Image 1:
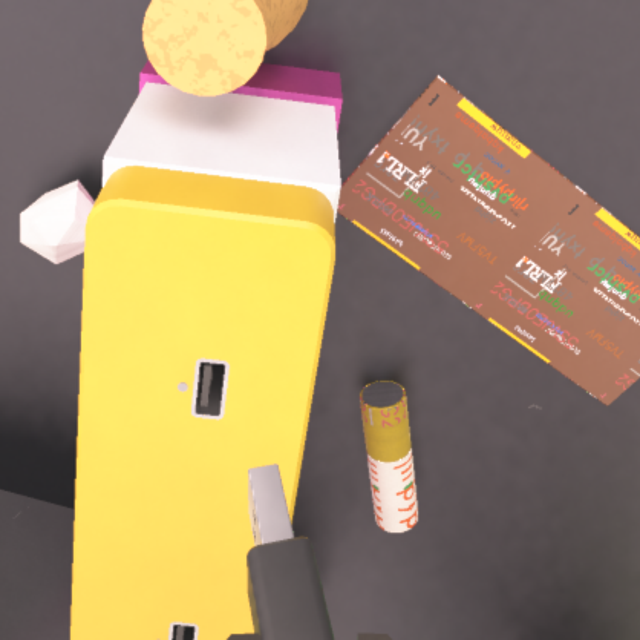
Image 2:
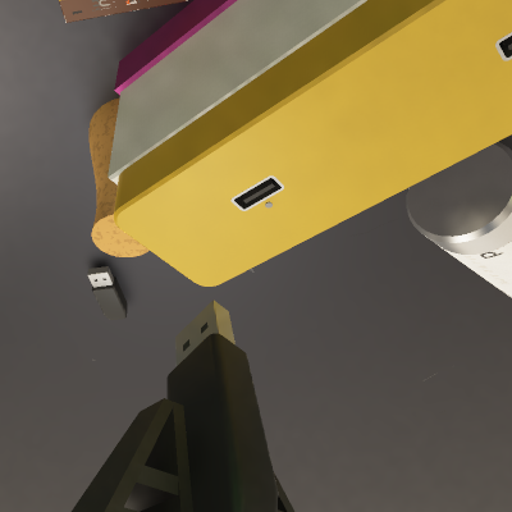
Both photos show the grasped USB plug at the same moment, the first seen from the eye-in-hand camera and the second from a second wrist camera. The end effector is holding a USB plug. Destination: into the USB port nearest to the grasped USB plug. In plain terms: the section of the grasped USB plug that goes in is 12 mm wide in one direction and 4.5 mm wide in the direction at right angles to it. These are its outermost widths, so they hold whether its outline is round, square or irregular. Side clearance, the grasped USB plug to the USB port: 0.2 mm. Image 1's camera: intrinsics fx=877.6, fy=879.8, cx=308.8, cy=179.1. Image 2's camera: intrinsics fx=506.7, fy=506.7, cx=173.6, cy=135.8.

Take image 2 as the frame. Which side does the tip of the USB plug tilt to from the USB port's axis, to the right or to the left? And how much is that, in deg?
left, 4 degrees
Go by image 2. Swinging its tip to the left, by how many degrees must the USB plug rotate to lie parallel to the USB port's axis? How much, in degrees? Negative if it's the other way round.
-4
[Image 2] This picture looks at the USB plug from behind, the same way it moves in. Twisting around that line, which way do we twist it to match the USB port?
Clockwise.
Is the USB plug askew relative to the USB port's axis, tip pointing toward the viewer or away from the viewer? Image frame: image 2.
away
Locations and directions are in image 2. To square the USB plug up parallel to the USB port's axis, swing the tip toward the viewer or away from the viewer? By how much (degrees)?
toward, 21 degrees
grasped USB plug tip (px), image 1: (262, 487)
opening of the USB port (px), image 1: (210, 389)
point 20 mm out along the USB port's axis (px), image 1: (198, 460)
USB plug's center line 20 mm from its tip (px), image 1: (289, 622)
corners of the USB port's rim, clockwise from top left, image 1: (200, 361), (225, 364), (219, 416), (194, 413)
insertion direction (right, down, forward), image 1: [0.00, -0.40, 0.92]
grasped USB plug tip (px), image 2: (201, 324)
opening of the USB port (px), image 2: (257, 193)
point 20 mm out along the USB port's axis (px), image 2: (268, 253)
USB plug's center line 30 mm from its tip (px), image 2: (216, 452)
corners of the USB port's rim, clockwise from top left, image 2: (233, 199), (271, 177), (282, 187), (244, 209)
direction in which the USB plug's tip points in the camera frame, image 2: [-0.02, -0.29, 0.96]
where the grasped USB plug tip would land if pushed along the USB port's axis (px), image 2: (195, 194)
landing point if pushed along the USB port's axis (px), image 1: (272, 341)
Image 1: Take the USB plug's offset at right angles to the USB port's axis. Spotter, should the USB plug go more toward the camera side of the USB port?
No
